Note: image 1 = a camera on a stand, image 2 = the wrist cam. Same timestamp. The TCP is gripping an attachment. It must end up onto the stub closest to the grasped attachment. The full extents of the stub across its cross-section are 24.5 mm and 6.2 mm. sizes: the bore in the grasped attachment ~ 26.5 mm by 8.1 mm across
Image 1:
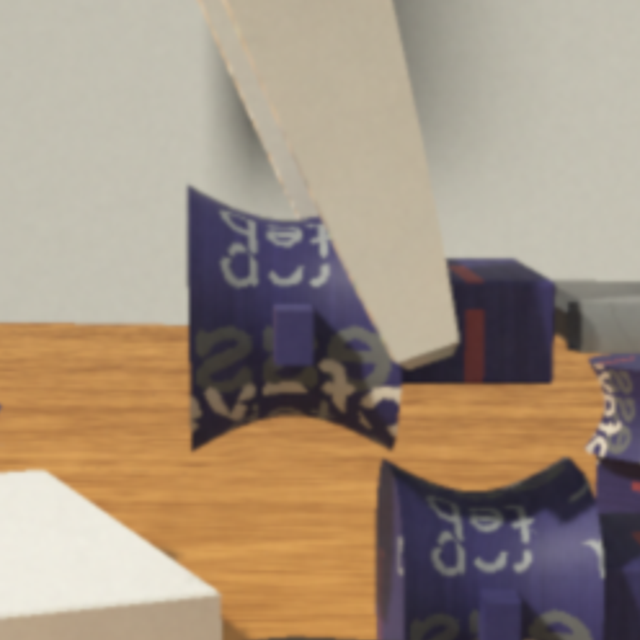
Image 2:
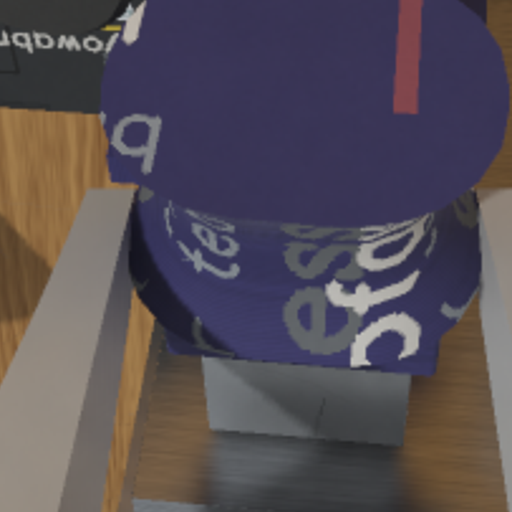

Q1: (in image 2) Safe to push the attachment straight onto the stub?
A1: Yes. It's lined up and straight, so guide it straight on.

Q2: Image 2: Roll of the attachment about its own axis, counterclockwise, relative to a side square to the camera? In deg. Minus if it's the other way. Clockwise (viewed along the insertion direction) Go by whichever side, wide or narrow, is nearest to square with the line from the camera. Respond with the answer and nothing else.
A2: -5

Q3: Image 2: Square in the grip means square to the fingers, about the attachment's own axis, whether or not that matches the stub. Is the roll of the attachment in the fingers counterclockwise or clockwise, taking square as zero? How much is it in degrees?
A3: 5° clockwise

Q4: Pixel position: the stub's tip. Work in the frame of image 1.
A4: [550, 315]

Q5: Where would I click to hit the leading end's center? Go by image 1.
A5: [532, 318]

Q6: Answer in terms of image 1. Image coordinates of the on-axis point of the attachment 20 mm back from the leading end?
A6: [371, 317]

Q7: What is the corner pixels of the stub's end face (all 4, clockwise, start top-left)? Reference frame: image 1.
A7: [535, 282], [569, 303], [568, 351], [533, 326]

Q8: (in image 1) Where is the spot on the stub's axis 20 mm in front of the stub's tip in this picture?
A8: [389, 314]

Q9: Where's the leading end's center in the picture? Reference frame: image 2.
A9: [305, 318]

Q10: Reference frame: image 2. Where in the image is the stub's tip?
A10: [308, 331]

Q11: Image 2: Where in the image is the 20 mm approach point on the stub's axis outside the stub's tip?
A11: [308, 234]

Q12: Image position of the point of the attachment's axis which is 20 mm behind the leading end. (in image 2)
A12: [305, 218]

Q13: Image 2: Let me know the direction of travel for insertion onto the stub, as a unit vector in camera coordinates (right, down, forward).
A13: [0.00, 0.69, 0.72]

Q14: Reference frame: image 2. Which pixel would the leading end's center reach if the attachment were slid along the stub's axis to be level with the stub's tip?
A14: [305, 328]

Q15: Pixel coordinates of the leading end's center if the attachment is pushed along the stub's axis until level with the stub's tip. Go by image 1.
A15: [551, 318]
